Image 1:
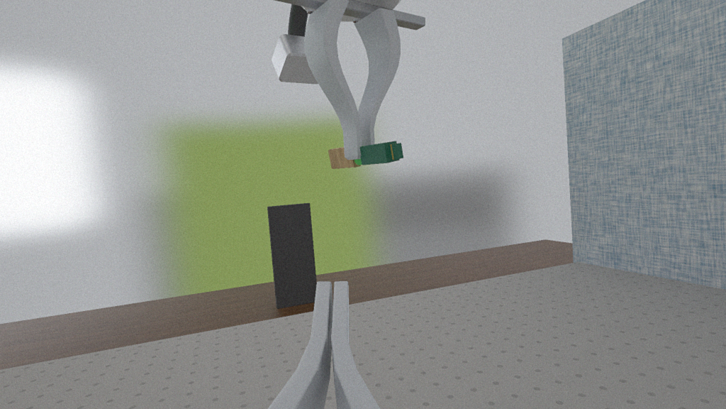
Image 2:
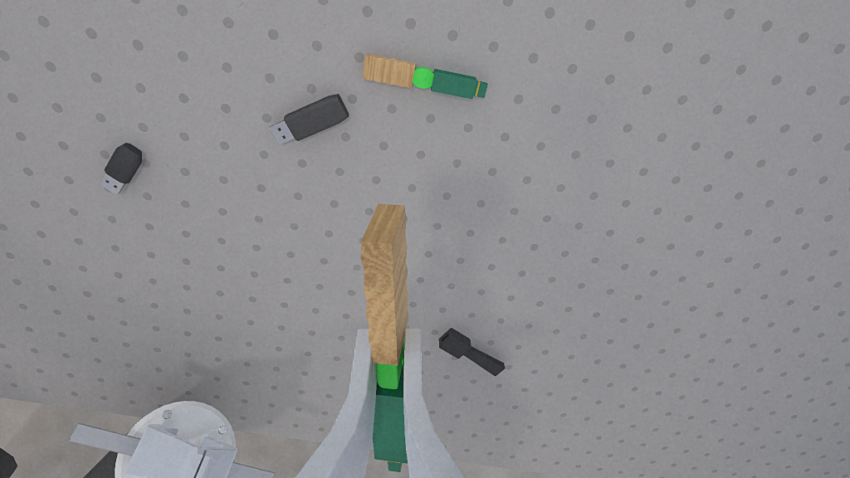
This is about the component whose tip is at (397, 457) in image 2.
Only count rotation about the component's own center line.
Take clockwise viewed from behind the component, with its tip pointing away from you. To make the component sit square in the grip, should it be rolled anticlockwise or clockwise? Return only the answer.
Anticlockwise

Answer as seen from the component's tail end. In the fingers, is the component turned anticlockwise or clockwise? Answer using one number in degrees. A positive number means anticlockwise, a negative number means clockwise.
-9

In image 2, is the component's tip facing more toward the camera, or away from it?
Away

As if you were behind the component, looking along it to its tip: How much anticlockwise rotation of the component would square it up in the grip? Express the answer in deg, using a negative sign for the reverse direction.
+9
